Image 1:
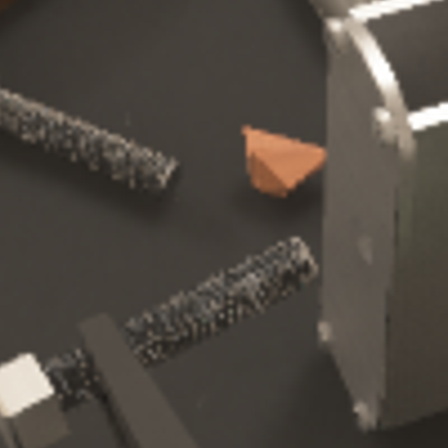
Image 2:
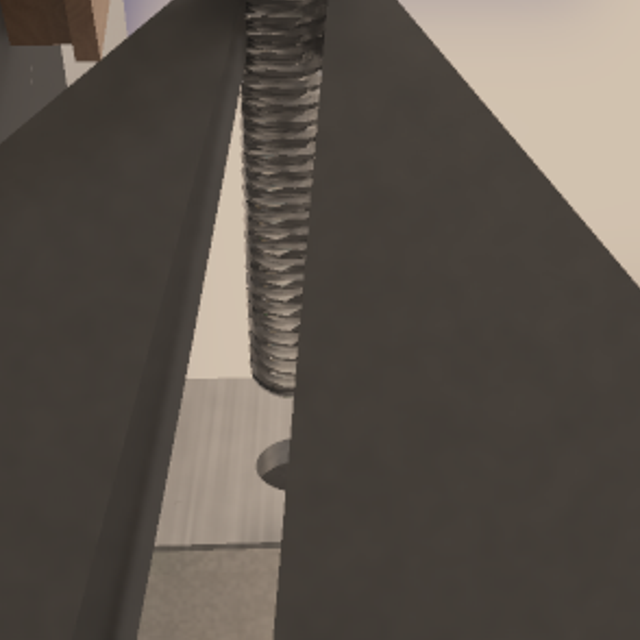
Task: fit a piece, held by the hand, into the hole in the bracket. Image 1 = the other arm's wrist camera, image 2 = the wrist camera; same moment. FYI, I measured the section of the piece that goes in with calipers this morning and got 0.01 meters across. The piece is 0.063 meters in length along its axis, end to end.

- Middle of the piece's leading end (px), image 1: [304, 258]
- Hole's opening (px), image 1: [361, 235]
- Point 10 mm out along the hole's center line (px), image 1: [312, 251]
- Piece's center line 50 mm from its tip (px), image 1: [66, 383]
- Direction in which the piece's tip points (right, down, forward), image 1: [0.84, -0.40, 0.36]
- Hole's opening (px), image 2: [304, 463]
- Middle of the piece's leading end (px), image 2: [296, 369]
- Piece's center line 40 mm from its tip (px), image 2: [288, 29]
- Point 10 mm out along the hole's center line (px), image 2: [302, 380]
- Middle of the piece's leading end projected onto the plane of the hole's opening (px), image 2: [298, 467]
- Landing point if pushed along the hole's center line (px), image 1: [362, 240]

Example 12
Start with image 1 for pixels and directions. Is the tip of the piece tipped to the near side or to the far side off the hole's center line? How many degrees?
Far side, 5.7°

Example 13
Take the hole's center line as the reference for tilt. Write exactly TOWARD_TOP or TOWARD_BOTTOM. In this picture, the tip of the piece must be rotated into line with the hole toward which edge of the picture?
TOWARD_BOTTOM

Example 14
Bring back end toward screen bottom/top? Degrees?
Toward screen top, 9.1°

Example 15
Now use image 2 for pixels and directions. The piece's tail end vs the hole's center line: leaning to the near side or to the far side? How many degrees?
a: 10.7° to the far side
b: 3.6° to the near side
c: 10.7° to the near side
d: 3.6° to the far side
c

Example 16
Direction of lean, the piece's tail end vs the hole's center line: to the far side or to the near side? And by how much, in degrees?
Near side, 10.7°
